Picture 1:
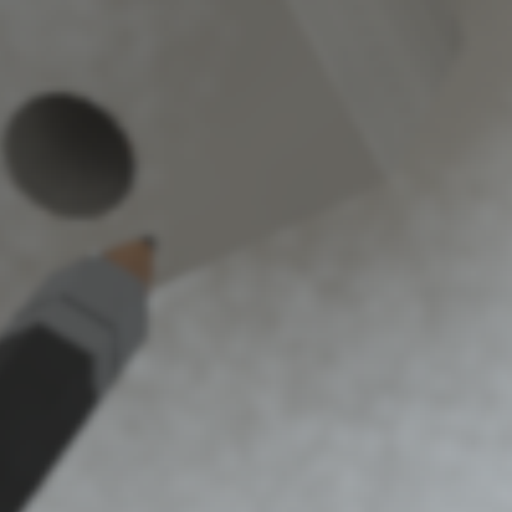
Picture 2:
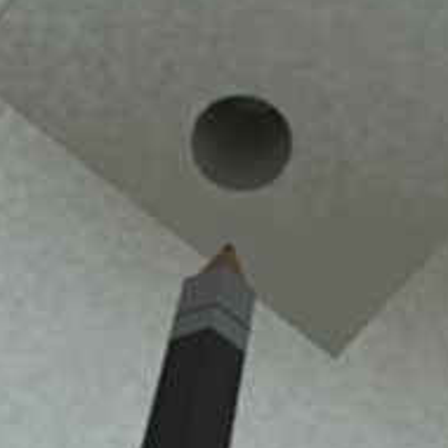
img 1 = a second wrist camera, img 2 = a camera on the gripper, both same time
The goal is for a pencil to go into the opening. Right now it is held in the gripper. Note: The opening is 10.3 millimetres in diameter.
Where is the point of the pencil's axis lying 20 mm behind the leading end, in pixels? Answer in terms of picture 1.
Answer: [78, 332]
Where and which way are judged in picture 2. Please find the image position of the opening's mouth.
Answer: [241, 144]
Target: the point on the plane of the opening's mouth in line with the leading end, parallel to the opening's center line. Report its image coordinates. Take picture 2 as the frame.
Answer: [233, 225]
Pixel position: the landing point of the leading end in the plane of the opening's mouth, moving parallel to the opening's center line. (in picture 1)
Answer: [170, 214]
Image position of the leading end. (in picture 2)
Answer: [229, 247]
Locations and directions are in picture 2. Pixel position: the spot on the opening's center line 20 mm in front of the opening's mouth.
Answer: [225, 214]
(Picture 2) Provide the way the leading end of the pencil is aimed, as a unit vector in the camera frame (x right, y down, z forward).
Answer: [0.00, -0.26, 0.96]
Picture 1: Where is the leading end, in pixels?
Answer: [150, 239]
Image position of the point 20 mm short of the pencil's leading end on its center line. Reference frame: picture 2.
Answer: [211, 328]
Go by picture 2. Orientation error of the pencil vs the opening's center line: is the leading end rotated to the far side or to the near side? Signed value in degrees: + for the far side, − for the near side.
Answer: 0
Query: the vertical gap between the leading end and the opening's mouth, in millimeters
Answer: 6.2
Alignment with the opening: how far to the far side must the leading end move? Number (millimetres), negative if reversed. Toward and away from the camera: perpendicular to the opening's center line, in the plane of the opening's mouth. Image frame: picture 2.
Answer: -8.6
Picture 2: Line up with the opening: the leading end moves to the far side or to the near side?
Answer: Near side
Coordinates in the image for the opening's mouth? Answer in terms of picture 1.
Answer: [68, 158]
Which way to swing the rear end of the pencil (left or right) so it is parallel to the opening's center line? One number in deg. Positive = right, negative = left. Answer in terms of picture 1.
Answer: 0
